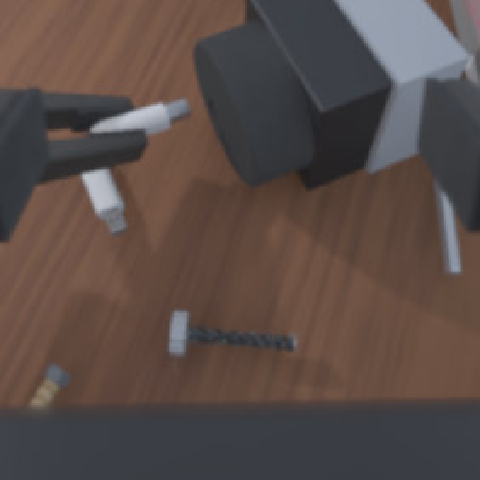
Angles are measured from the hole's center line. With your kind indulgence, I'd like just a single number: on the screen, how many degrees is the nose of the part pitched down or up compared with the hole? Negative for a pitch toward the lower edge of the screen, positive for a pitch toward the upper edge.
-3°

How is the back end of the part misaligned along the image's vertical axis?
Tilted up

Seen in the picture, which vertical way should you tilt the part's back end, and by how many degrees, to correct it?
Down, 3°

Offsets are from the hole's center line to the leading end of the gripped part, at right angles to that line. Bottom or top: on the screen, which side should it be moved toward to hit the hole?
bottom
